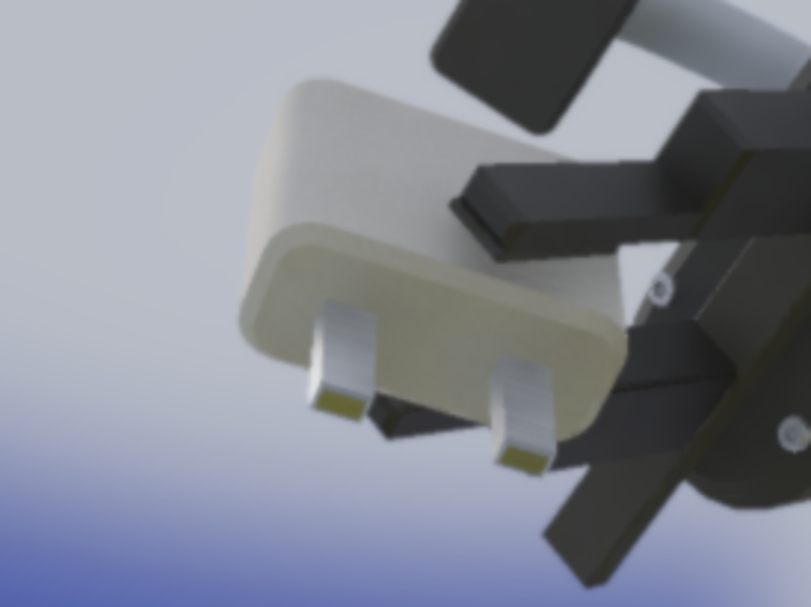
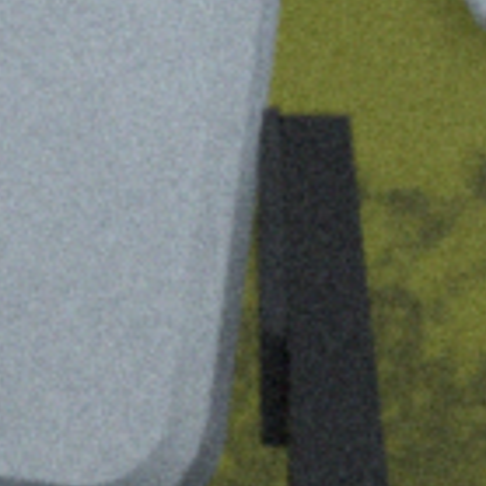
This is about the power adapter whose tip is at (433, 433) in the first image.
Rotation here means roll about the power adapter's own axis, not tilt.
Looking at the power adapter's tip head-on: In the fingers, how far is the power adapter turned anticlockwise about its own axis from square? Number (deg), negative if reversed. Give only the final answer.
7
